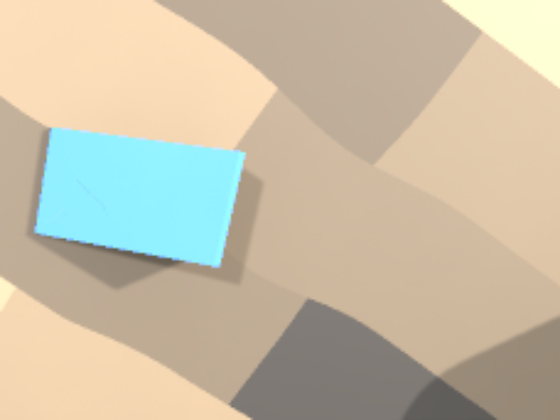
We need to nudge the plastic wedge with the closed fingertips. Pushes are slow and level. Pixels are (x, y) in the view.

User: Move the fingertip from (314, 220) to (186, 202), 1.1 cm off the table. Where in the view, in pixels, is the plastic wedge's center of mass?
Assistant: (153, 197)

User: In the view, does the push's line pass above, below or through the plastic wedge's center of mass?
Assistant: Through it

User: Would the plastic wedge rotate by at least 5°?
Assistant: No
